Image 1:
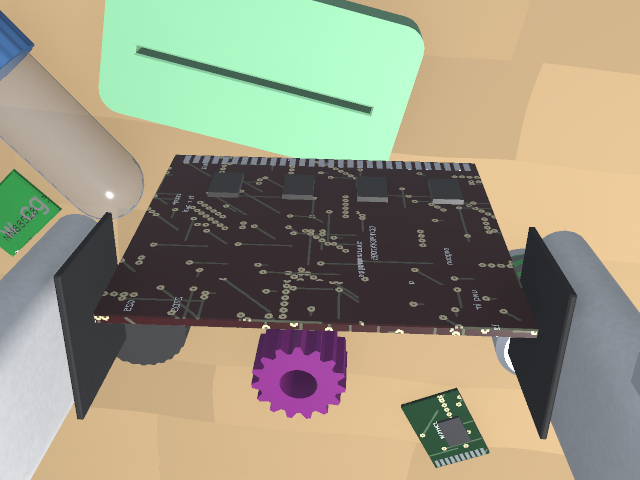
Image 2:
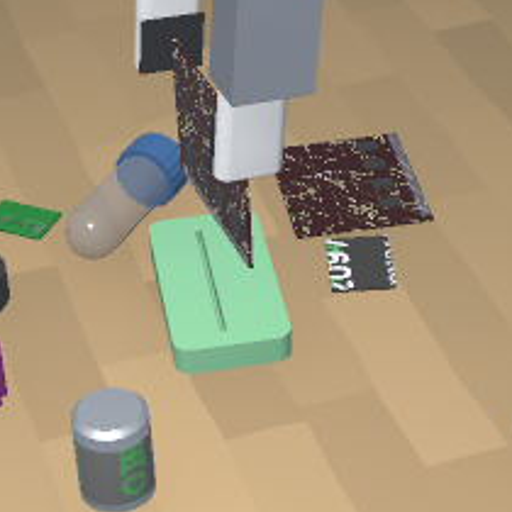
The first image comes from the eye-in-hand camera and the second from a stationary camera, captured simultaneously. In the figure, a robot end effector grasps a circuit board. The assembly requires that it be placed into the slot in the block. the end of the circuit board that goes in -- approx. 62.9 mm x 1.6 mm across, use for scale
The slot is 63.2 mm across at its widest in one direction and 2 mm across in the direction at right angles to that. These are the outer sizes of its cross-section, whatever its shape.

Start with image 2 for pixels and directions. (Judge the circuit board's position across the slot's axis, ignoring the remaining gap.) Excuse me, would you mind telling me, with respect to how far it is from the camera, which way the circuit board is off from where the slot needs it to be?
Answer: Too near the camera

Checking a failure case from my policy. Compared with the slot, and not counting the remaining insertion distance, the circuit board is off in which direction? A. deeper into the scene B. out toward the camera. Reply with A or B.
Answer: B

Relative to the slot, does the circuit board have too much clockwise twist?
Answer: No.

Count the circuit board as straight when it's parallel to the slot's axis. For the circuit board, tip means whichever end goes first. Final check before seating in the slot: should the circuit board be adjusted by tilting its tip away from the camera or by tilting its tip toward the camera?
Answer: It should be adjusted by tilting its tip 2° toward the camera.

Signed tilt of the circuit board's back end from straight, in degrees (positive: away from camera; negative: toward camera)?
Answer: -2°

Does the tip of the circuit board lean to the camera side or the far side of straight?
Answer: It leans to the far side, by 2°.

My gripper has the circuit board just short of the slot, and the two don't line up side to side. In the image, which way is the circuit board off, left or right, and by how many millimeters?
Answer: Right, 3.3 mm
